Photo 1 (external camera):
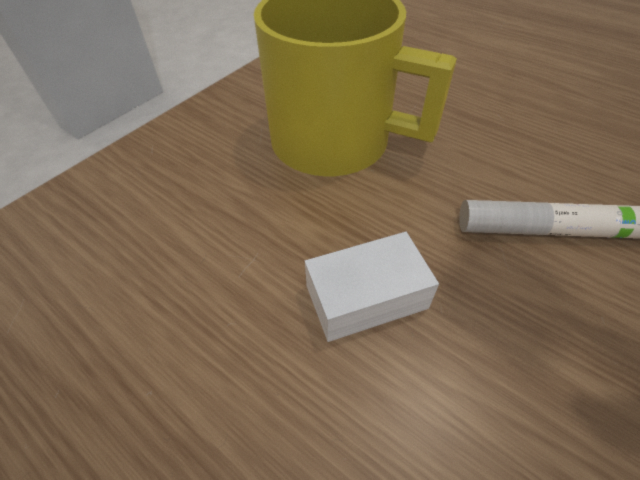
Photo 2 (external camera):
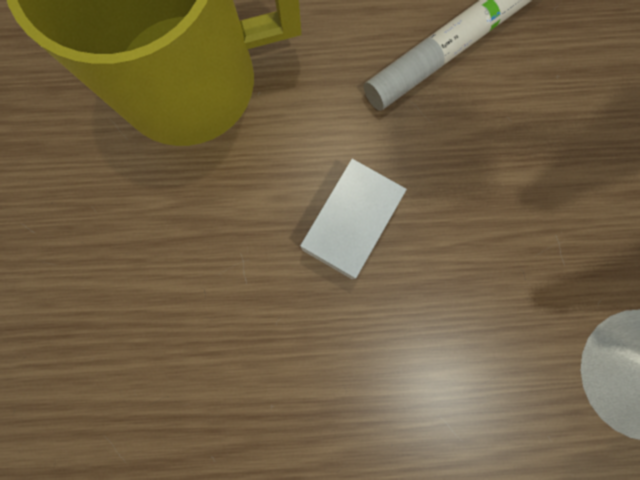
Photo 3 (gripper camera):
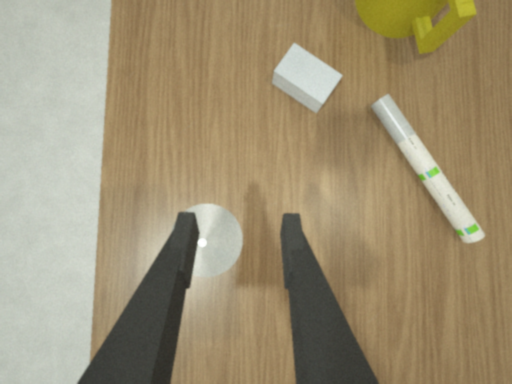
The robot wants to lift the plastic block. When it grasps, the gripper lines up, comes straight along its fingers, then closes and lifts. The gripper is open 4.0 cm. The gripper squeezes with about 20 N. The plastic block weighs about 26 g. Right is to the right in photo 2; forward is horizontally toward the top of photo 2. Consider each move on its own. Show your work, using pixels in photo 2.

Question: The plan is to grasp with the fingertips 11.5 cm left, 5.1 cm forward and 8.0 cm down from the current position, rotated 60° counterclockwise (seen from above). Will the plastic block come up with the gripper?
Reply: Open fingertips: (328, 181) and (405, 219)
Their height above the table: 1.9 cm
Way in: clear.
The fingers overlap it by 1.1 cm from their tips.
Width at the pads: 2.9 cm
Once gripped, the pads press on it head-on.
Weight: about 26 g
Center of mass: (352, 221)
The pads can hold that.
Answer: Yes.

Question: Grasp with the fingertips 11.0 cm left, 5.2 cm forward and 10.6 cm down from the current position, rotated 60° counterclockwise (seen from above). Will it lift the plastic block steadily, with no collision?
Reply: Open fingertips: (336, 194) and (403, 226)
Their height above the table: -0.7 cm
Way in: a finger hits the table at (353, 153).
Answer: No.

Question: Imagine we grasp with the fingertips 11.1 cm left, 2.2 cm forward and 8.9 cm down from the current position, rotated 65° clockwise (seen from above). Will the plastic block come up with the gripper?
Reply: Open fingertips: (337, 283) and (409, 243)
Their height above the table: 1.0 cm
Way in: clear.
The fingers overlap it by 0.8 cm from their tips.
They meet a corner or a slope.
That's too steep for friction to hold.
Answer: No.
